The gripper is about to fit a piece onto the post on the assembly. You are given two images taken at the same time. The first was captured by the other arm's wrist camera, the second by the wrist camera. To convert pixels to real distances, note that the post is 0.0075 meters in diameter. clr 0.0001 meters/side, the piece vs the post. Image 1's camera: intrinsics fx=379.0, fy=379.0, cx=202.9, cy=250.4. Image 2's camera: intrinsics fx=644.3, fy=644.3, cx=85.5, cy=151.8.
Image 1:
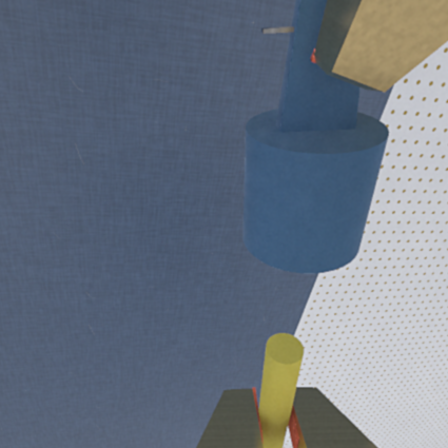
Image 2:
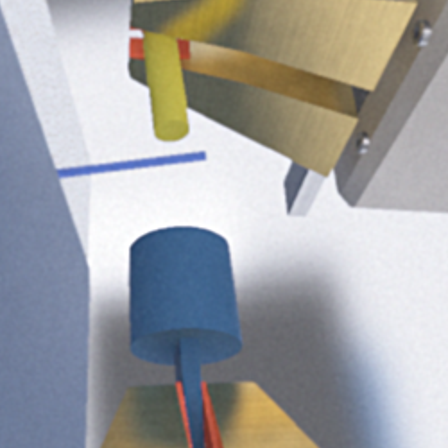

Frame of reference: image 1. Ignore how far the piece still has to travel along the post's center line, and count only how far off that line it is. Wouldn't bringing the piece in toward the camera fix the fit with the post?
Yes
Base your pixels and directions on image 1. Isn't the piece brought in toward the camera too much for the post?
No
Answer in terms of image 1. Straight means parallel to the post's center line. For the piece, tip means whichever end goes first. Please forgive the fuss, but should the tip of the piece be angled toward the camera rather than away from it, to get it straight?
No
